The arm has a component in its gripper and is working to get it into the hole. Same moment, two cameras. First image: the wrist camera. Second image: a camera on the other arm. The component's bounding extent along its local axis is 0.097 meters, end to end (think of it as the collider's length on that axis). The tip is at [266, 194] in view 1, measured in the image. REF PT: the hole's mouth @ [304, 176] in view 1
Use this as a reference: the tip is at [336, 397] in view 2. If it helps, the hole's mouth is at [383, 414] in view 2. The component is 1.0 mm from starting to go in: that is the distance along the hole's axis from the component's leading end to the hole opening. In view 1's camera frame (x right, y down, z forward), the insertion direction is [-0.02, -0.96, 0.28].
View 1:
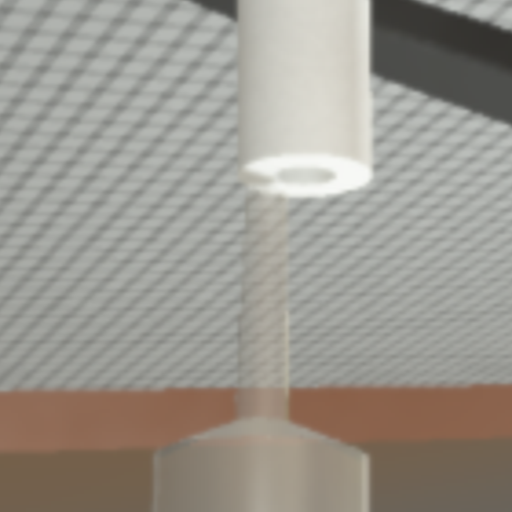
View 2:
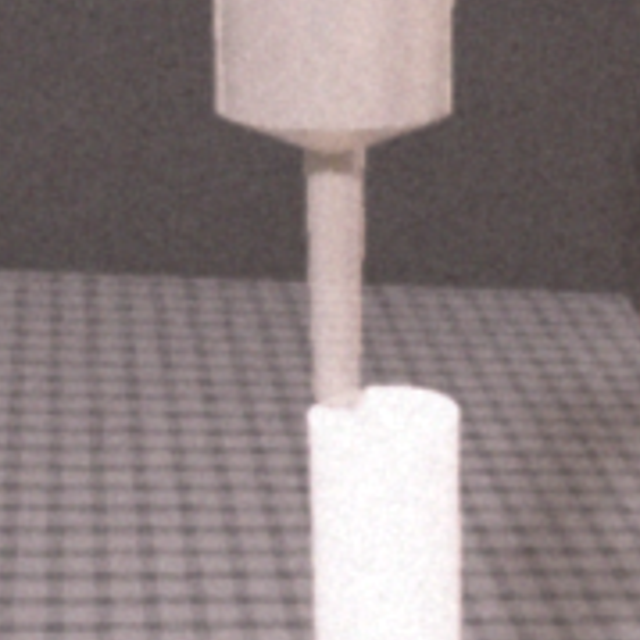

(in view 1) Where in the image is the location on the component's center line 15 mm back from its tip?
[263, 355]
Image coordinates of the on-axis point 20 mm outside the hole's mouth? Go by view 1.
[306, 396]
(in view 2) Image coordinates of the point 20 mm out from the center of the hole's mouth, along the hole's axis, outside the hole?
[379, 176]
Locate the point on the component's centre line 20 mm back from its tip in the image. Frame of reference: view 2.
[335, 158]
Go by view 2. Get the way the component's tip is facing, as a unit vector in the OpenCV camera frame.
[-0.02, 0.98, 0.21]
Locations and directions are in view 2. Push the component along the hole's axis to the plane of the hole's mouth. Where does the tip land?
[336, 408]
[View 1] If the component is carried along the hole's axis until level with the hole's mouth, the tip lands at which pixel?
[266, 183]
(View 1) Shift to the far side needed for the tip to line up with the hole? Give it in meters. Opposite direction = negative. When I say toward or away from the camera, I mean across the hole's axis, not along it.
-0.0022
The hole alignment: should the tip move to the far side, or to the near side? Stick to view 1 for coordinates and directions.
Near side
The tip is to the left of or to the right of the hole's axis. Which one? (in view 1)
Left
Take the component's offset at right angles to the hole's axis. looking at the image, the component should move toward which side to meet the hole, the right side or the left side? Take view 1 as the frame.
the right side
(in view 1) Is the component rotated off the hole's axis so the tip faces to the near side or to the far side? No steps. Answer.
Far side
